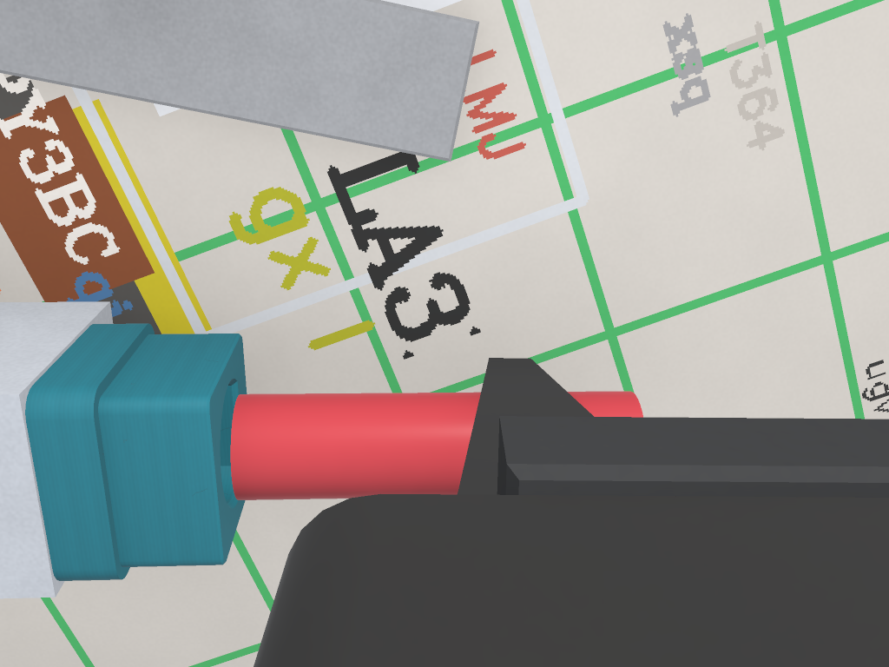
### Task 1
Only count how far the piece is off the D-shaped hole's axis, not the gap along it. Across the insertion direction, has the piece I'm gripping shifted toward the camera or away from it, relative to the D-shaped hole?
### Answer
It has shifted toward the camera.
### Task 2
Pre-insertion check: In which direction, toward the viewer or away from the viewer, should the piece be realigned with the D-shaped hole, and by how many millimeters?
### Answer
Away from the viewer, 1.4 mm
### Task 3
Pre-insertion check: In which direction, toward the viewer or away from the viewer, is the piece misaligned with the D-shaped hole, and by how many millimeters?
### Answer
Toward the viewer, 1.4 mm
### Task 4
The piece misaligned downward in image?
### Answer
Yes
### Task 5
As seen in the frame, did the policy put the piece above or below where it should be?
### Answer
Below
